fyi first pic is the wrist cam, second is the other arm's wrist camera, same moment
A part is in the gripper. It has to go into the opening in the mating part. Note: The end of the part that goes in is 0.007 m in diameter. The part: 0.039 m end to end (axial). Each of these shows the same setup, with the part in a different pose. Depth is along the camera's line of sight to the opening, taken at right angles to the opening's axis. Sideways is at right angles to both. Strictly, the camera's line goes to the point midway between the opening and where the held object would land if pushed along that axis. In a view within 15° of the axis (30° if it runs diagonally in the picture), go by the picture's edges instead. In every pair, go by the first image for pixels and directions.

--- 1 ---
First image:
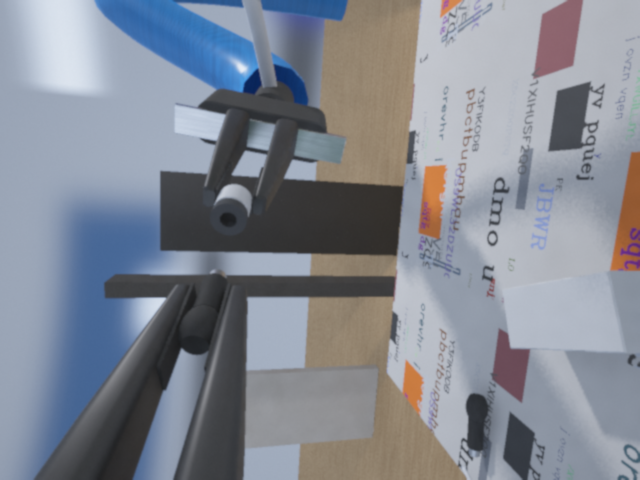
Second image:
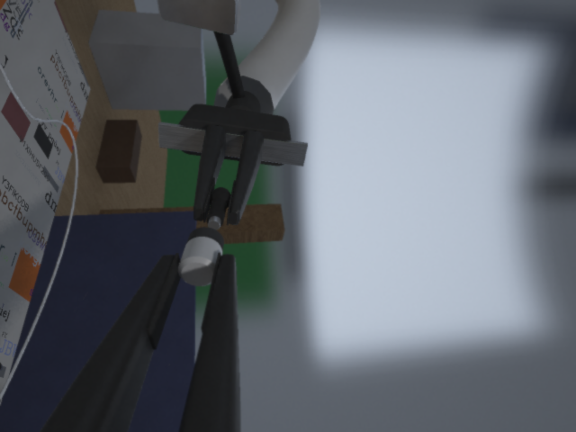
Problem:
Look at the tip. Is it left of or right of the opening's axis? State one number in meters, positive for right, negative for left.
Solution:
+0.0039

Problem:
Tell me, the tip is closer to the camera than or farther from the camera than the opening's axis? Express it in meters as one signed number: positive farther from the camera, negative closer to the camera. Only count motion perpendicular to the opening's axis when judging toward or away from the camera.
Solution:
+0.0101

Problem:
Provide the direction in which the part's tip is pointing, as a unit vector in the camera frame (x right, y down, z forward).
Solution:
[-0.03, -0.53, 0.85]

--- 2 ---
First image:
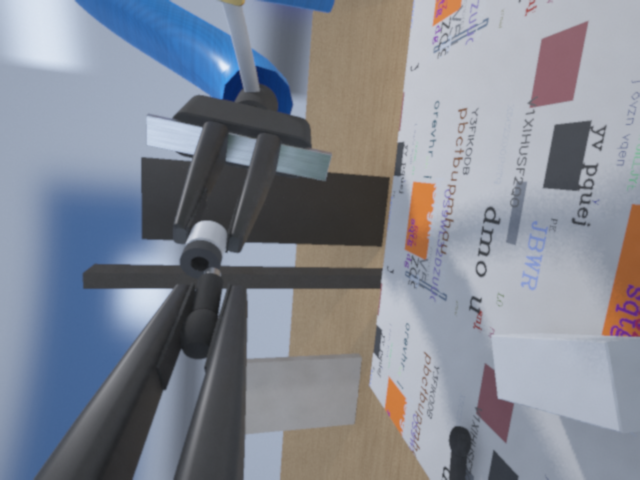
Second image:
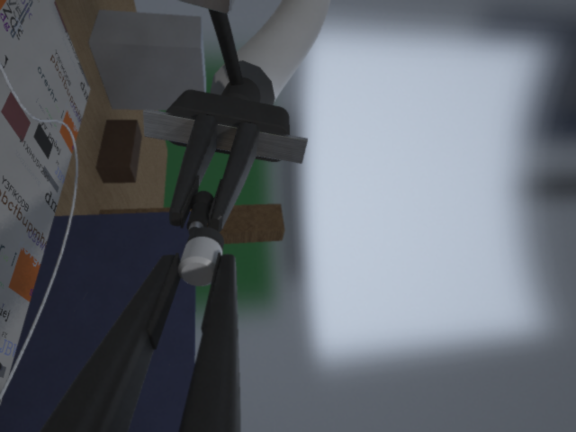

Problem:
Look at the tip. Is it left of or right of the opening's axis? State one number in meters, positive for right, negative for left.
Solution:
+0.0062

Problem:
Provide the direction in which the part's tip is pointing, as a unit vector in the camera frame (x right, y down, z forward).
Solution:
[-0.09, -0.61, 0.78]
